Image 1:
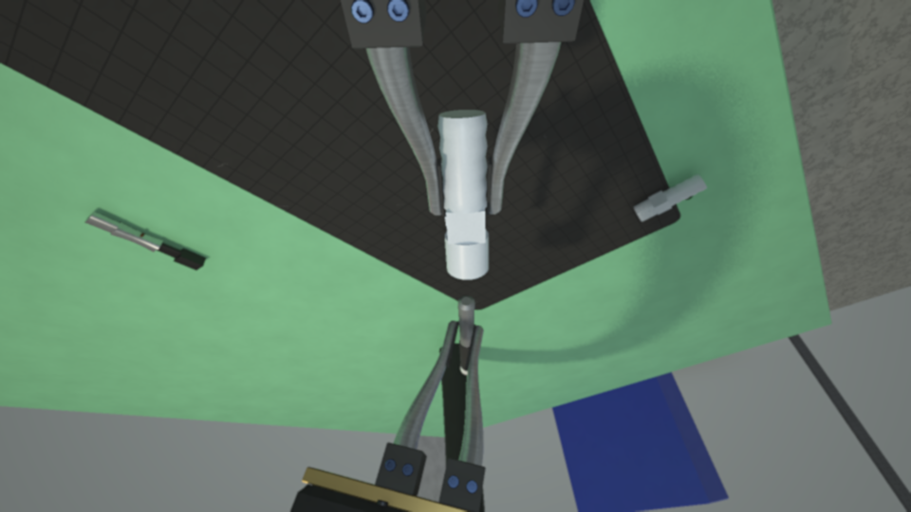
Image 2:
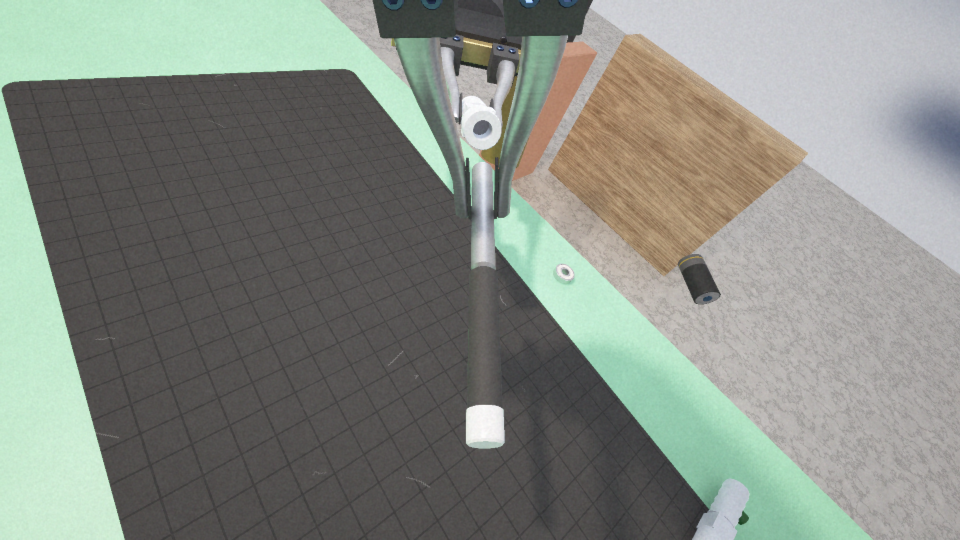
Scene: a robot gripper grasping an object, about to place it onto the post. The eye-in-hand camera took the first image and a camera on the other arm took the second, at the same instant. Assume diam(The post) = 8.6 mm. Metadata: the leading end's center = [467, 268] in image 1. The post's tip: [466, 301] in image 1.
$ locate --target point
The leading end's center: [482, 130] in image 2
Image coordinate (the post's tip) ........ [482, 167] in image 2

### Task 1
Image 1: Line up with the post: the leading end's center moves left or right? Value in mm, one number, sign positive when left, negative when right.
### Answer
0.9
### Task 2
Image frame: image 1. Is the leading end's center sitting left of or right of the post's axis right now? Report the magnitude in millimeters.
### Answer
right, 0.9 mm
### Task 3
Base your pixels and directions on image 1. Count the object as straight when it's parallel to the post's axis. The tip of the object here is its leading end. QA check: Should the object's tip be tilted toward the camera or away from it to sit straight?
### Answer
The tip should be tilted 24.7° away from the camera.
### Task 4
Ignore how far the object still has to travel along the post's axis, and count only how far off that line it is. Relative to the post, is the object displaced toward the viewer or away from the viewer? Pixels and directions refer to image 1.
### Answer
Away from the viewer
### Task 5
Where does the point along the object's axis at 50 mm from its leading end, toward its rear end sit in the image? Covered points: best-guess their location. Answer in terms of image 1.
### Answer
[463, 154]
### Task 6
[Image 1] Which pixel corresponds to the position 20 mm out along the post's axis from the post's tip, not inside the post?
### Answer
[465, 281]
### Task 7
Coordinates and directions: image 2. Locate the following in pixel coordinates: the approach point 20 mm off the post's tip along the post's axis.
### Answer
[481, 138]
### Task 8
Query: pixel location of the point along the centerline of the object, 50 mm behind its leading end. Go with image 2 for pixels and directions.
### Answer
[473, 114]
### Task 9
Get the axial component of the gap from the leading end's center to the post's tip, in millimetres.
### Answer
28.7 mm
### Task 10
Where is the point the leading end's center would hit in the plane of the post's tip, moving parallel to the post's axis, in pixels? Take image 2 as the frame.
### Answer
[483, 170]
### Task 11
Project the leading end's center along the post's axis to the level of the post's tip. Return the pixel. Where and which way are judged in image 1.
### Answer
[468, 298]
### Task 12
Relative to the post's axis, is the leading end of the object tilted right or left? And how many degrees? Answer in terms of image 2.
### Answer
right, 6.4°
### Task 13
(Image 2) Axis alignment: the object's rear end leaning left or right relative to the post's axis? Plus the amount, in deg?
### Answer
left, 6.4°
